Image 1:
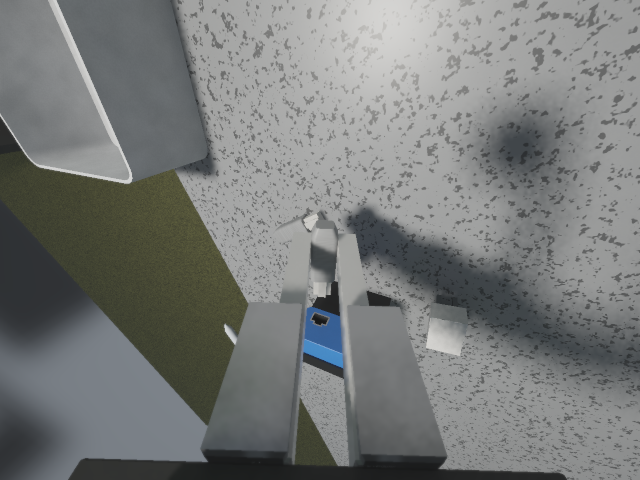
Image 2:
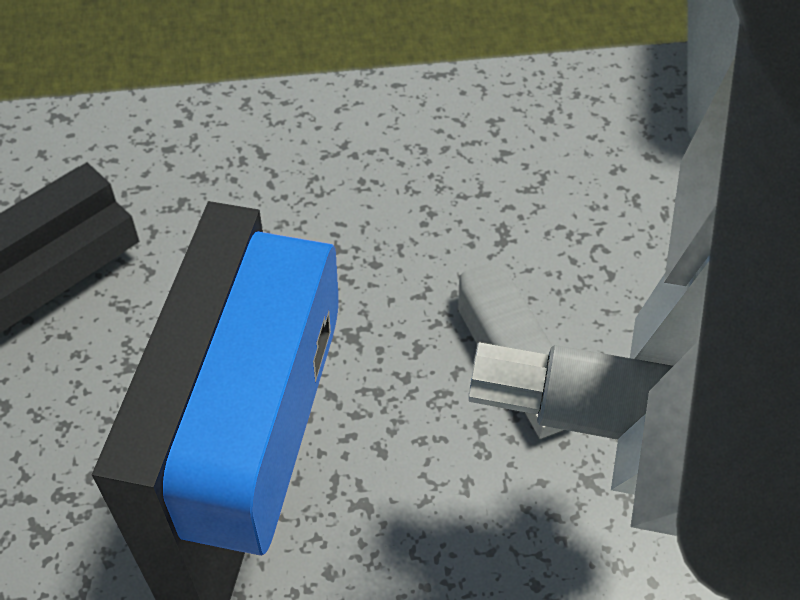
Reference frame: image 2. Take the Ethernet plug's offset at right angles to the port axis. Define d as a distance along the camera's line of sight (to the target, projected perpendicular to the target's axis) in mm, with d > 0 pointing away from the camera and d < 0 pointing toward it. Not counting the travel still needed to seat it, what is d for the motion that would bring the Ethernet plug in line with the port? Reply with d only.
3.1
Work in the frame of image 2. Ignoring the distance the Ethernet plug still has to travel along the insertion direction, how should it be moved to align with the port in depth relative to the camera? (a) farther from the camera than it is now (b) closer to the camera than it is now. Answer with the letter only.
a
